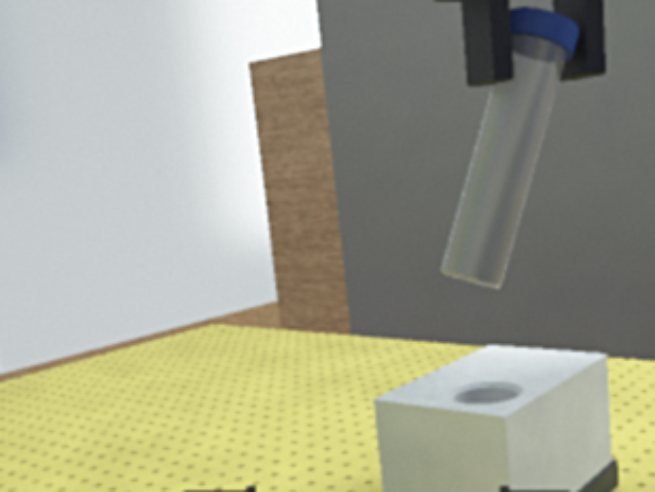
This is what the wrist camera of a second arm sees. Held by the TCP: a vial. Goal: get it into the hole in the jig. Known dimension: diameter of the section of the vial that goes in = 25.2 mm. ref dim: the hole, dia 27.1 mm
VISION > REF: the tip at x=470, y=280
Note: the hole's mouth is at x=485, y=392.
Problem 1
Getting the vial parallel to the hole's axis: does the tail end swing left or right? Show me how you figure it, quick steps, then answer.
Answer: Tip at x=470, y=280
50 mm back along its center line: x=503, y=161
If it were straight, that would be at x=460, y=155
The difference has a component of 43.1 px right
At about 2.52 px/mm, that's 43.1 / 2.52 = 17.1 mm
Its tail end leans asin(17.1 / 50) = 20° that way, so its tip points left
Answer: Left

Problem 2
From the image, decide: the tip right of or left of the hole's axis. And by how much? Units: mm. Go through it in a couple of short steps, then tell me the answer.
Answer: Tip at x=470, y=280, hole at x=485, y=392
Gap along the axis ≈ 45.6 mm
Pushed straight in, it lands at x=478, y=388
Its miss has a component of 6.1 px left
Scale that way ≈ 2.43 px/mm
Offset = 6.1 / 2.43 = 2.5 mm
Answer: 2.5 mm left

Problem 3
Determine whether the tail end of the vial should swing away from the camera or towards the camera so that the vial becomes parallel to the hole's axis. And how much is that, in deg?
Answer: 11° towards

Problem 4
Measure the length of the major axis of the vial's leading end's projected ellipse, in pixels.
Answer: 55

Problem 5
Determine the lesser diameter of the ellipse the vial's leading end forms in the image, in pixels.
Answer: 2

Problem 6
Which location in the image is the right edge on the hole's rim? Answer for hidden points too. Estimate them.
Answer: x=518, y=390

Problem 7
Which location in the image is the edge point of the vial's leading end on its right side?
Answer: x=497, y=288

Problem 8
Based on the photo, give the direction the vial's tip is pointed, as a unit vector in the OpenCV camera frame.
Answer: [-0.27, 0.96, 0.02]

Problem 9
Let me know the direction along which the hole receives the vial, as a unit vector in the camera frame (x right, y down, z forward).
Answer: [0.09, 0.98, 0.19]
